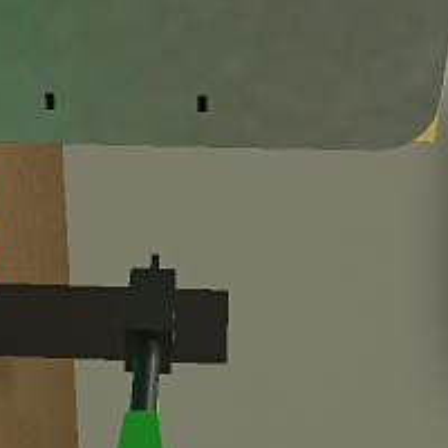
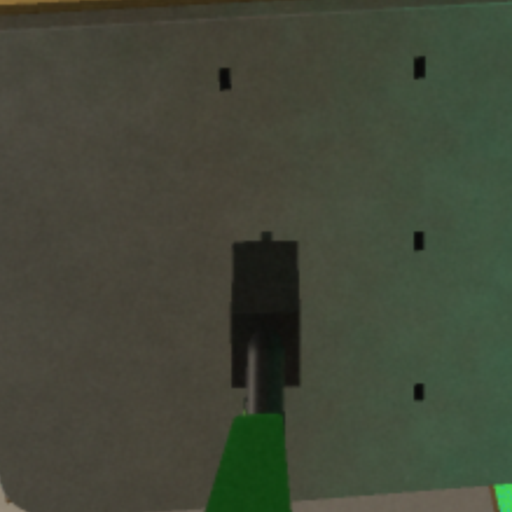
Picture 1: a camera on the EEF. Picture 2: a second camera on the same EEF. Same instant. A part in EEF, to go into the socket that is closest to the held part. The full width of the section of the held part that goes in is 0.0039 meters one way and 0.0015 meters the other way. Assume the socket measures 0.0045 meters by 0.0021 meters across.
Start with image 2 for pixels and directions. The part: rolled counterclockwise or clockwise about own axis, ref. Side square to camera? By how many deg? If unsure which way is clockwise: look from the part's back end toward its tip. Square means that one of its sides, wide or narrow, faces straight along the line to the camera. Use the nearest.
Hard to tell from this view: somewhere between 21 degrees clockwise and 8 degrees counterclockwise. A closer look or another angle would help.
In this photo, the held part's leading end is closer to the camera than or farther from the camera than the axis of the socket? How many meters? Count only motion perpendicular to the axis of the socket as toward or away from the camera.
Closer, 0.003 m
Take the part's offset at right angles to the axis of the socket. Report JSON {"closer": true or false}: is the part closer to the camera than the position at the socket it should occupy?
{"closer": true}
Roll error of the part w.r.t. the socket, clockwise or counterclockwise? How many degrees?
Unclear from this view: somewhere between 8 degrees clockwise and 21 degrees counterclockwise. I'd look again from closer, or from another side.
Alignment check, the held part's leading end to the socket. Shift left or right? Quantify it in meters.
Left, 0.007 m
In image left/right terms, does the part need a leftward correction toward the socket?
Yes
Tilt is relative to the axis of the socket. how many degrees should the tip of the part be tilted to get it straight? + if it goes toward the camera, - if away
+2°
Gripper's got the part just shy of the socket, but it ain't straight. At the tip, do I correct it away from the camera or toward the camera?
Toward
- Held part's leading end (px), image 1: (155, 260)
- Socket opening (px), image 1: (202, 103)
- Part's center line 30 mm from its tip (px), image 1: (145, 383)
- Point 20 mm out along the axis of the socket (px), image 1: (199, 148)
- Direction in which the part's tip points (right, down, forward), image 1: [0.05, -0.59, 0.81]
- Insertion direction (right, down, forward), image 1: [0.07, -0.55, 0.83]
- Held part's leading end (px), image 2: (266, 241)
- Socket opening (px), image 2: (224, 79)
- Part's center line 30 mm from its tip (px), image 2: (265, 390)
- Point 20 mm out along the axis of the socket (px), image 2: (222, 132)
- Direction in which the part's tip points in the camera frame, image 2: [-0.05, -0.34, 0.94]
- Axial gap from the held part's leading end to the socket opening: 0.056 m
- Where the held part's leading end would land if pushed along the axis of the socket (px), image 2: (261, 64)
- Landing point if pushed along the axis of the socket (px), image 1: (173, 112)
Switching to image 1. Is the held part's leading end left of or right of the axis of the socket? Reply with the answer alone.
Left
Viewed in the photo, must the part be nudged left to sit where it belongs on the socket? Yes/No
No
